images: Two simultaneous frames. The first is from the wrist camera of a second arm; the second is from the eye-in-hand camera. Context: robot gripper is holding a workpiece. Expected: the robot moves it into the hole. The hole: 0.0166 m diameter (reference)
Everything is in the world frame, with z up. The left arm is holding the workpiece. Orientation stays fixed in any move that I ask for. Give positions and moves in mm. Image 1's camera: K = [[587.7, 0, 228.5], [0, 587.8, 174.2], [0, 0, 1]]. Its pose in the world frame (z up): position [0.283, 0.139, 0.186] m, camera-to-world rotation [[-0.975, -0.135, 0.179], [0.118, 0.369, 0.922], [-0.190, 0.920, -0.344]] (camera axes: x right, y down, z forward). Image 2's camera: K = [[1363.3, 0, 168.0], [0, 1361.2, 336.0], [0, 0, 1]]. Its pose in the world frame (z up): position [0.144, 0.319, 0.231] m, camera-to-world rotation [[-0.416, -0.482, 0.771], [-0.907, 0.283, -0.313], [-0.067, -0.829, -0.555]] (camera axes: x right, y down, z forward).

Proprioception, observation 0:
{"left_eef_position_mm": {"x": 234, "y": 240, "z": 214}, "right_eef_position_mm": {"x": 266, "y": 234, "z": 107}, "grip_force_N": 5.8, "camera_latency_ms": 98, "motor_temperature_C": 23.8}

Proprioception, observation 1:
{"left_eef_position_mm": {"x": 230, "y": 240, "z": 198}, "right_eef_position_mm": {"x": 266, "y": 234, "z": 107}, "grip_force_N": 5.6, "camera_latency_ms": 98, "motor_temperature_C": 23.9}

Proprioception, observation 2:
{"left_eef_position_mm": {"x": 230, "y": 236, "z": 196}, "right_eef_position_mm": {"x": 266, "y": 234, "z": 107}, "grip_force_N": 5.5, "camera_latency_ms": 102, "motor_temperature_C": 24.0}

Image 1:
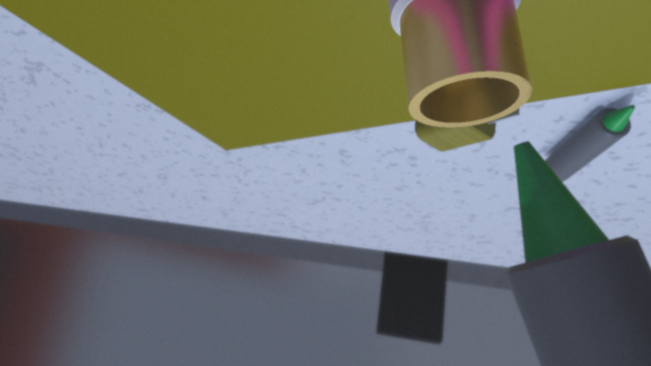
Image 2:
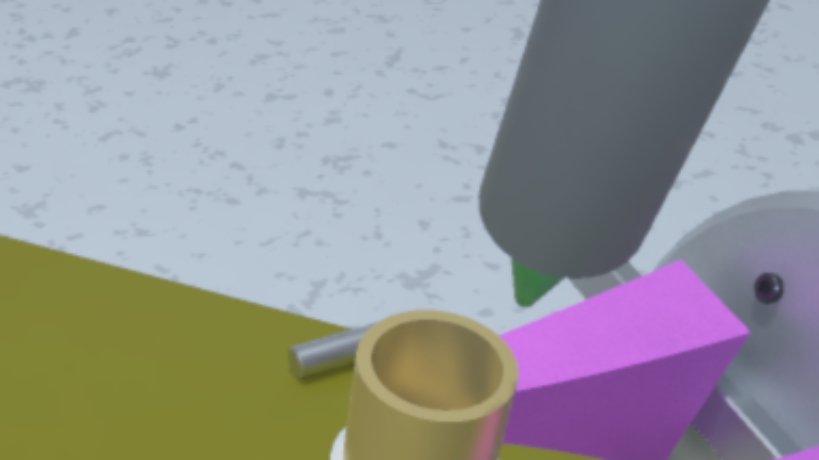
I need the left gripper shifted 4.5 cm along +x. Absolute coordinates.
{"x": 275, "y": 236, "z": 196}

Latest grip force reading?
5.5 N

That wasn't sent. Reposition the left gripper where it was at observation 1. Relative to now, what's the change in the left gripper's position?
{"x": 0, "y": 4, "z": 2}

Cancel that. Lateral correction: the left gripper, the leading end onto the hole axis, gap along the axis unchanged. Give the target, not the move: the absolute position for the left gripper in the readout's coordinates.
{"x": 235, "y": 243, "z": 197}
